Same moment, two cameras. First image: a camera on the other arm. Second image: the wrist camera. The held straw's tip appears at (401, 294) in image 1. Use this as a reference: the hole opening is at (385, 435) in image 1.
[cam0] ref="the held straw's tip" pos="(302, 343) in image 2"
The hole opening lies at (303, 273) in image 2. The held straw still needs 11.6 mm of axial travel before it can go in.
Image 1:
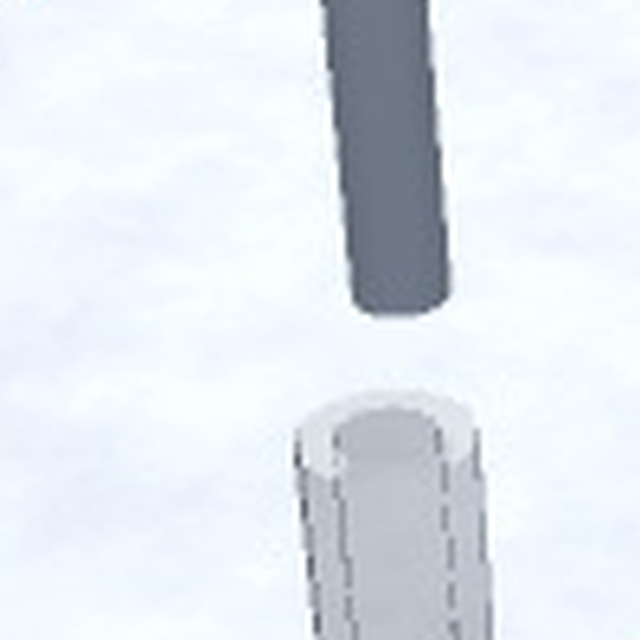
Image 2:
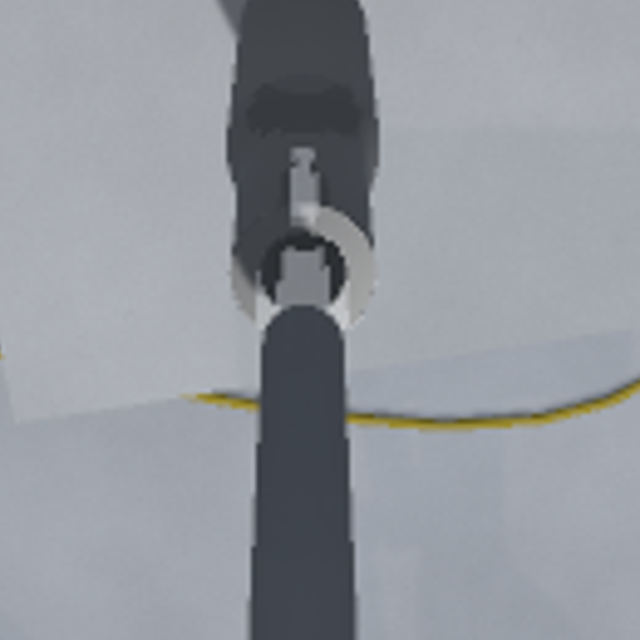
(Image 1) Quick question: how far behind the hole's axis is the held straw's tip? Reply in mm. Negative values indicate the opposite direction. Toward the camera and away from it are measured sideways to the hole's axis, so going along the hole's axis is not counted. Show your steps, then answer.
Image 1: tip at (401, 294), hole at (385, 435)
Image 2: tip at (302, 343), hole at (303, 273)
Let g be the gap along the axis, d the offset away from image 1's camera, and s the offset to the right in image 1
s ≈ 2.4 mm
In image 1 it looks 11.6 mm out along the axis: 0.86 g + 0.51 d = 11.6
In image 2 it looks 0.0 mm across the axis (right is positive): 0.61 d - 0.79 s = 0.0
Solving: g = 11.6 mm, d = 3.1 mm
=> 3.1
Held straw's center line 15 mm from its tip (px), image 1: (386, 130)
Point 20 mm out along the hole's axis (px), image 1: (365, 222)
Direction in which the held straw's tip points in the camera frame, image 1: [0.10, 0.90, 0.43]
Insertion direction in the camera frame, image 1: [0.10, 0.90, 0.43]
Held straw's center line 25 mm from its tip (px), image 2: (302, 431)
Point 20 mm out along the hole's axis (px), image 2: (303, 333)
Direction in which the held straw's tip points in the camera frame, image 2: [0.00, -0.24, 0.97]
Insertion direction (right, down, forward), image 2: [0.00, -0.24, 0.97]
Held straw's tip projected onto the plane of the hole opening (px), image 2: (302, 308)
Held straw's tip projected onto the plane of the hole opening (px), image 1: (412, 414)
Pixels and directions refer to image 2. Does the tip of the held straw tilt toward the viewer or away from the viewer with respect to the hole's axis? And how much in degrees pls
0°
